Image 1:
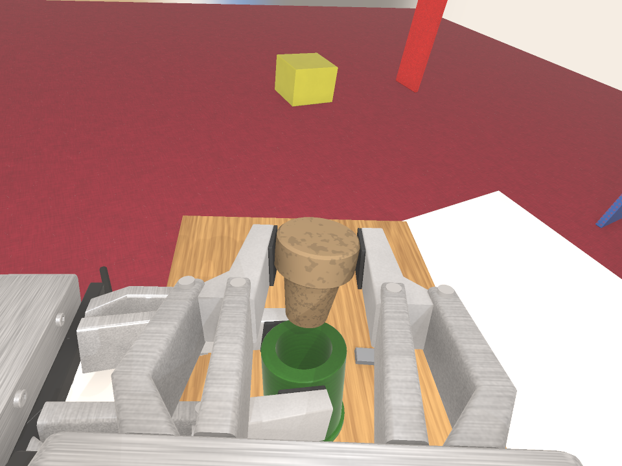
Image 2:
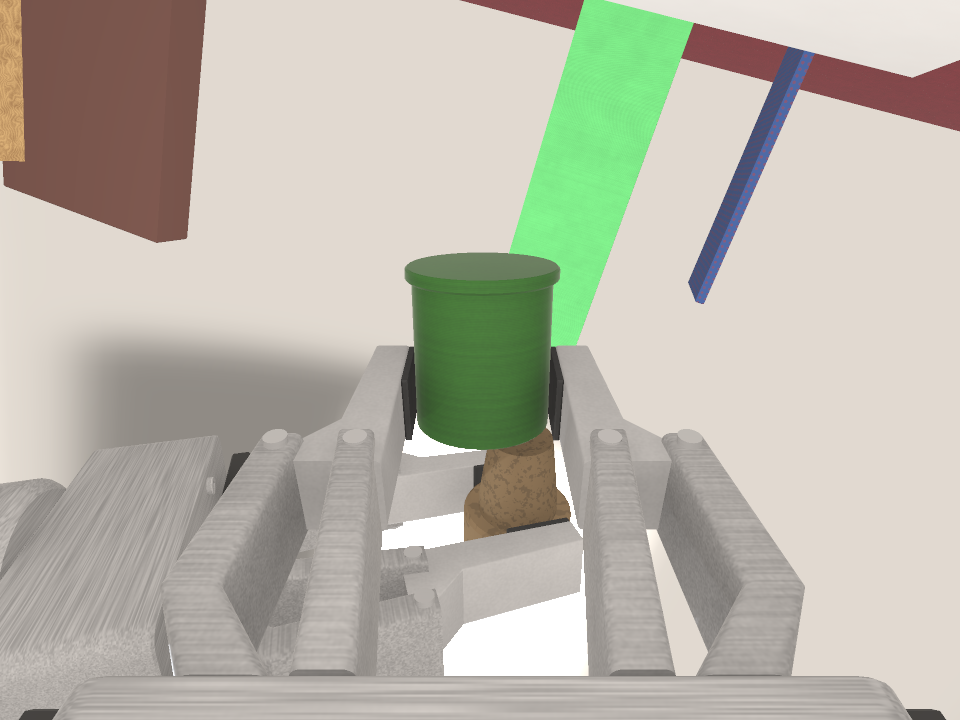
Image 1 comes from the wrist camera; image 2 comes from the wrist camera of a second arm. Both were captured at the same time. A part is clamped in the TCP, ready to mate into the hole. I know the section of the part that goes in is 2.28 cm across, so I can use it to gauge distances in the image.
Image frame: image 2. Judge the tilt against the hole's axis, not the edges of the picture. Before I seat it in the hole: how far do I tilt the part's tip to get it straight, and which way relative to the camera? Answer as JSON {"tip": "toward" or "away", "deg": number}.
{"tip": "away", "deg": 6}
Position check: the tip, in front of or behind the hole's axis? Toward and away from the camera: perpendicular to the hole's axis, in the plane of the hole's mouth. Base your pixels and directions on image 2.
Behind
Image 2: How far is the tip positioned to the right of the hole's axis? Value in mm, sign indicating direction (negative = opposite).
10.8
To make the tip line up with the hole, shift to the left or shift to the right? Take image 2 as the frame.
Left
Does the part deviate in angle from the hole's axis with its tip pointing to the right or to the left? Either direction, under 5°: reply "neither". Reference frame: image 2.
neither
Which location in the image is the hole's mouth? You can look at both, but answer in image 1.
(303, 346)
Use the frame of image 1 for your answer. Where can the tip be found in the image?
(306, 313)
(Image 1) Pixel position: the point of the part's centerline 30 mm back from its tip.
(316, 253)
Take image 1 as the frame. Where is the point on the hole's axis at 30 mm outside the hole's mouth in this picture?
(304, 286)
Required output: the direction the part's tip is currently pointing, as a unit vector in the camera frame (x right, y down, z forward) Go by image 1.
[-0.13, 0.88, 0.46]
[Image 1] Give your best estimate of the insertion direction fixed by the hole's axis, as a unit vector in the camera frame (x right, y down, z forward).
[-0.02, 0.88, 0.47]
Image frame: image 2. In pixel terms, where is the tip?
(521, 437)
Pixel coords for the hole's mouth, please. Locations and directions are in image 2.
(482, 418)
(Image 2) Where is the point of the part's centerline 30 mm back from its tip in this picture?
(516, 519)
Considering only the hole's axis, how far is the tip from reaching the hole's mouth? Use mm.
7.5 mm
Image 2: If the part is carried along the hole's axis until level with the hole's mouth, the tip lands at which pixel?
(522, 412)
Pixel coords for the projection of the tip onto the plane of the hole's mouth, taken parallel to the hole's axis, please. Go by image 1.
(306, 326)
